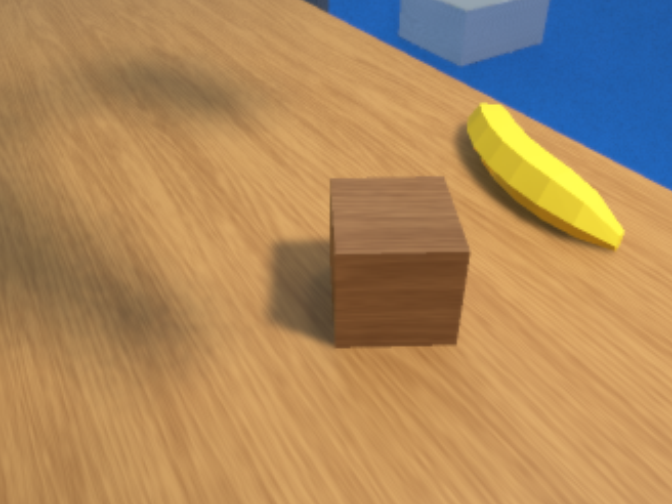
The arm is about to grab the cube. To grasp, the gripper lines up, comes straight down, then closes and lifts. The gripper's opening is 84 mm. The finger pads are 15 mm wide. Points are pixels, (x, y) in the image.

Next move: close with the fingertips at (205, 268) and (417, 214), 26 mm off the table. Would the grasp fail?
Yes.
